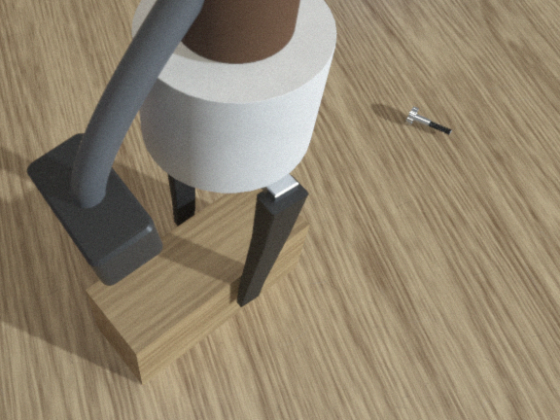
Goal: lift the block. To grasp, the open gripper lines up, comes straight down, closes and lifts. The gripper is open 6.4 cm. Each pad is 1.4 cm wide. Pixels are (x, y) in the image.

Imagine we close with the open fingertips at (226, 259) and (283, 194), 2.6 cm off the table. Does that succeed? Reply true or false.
false
